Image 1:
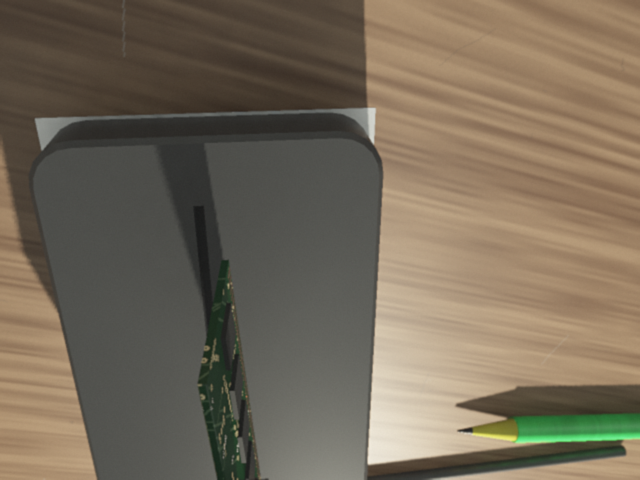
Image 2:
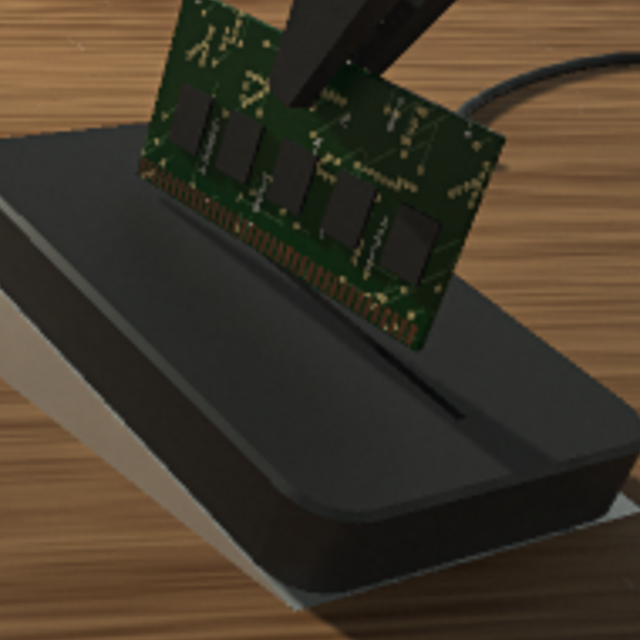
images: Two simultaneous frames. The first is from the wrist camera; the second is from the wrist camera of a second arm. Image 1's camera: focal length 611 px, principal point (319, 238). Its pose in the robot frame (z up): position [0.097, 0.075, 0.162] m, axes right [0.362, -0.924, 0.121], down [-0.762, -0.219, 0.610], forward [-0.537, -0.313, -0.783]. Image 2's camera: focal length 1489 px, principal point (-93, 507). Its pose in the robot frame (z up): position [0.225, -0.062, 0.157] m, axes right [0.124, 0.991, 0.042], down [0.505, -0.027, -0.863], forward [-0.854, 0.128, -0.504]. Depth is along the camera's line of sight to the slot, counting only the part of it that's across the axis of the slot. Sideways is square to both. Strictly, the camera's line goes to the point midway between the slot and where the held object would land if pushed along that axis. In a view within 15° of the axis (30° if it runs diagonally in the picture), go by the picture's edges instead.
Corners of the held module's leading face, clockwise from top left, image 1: (222, 265), (229, 265), (261, 477), (255, 477)
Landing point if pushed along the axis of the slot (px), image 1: (243, 371)
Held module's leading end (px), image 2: (265, 254)
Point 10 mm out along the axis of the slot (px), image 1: (210, 373)
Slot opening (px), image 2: (318, 297)
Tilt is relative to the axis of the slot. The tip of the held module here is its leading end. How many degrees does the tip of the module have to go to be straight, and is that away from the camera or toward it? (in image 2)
8°, away from the camera
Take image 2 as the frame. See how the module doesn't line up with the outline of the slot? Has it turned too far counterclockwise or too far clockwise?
counterclockwise
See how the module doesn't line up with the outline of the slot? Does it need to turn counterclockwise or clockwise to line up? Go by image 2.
clockwise
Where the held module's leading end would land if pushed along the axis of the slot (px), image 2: (258, 278)
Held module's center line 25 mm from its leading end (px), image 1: (234, 472)
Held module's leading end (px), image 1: (244, 385)
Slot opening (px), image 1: (212, 346)
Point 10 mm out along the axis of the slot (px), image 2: (335, 249)
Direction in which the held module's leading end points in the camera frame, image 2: [-0.17, 0.83, 0.53]
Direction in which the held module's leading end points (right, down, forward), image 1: [-0.03, -0.54, 0.84]
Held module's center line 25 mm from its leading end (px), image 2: (309, 119)
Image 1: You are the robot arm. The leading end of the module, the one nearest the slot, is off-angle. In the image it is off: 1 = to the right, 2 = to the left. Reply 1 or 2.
1
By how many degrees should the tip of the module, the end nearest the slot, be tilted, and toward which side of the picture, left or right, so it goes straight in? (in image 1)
5° to the left
